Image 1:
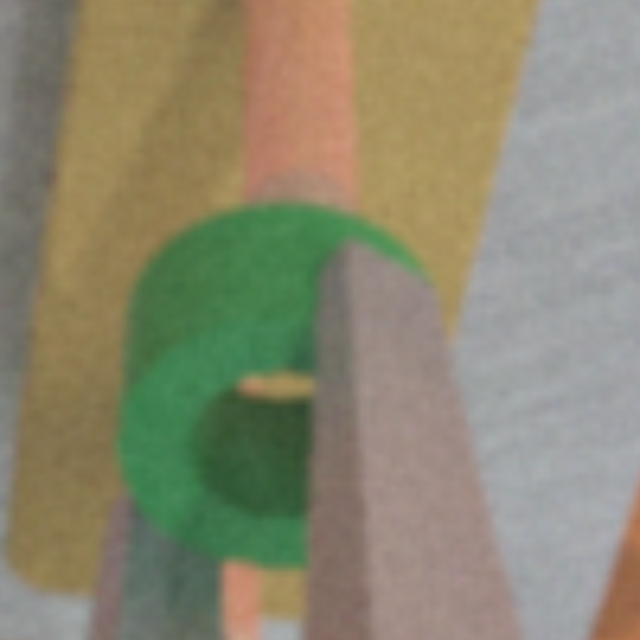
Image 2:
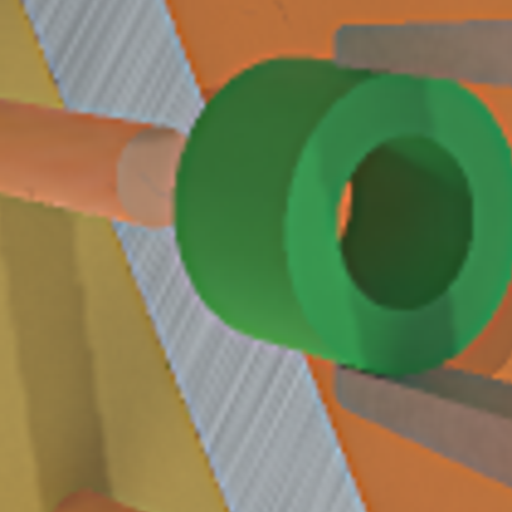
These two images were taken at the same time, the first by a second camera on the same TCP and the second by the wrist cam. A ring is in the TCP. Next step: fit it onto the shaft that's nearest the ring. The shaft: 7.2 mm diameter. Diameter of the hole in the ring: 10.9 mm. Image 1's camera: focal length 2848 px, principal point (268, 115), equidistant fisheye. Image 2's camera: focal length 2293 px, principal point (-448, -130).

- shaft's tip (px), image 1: (300, 217)
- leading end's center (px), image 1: (283, 326)
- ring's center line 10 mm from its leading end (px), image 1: (283, 436)
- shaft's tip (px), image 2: (158, 176)
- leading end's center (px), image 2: (286, 198)
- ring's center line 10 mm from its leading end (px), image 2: (394, 220)
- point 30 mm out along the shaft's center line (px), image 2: (474, 240)
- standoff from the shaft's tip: 12 mm
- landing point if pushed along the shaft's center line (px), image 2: (174, 176)
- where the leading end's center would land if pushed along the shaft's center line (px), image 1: (282, 206)
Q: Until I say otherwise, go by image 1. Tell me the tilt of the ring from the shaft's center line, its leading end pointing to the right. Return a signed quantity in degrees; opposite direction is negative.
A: 0
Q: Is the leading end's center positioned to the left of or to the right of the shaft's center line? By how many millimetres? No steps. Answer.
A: 1 mm left
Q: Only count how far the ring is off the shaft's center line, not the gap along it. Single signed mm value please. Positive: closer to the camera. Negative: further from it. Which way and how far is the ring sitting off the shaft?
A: 1
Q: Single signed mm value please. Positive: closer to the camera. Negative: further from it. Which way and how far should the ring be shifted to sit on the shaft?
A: -1
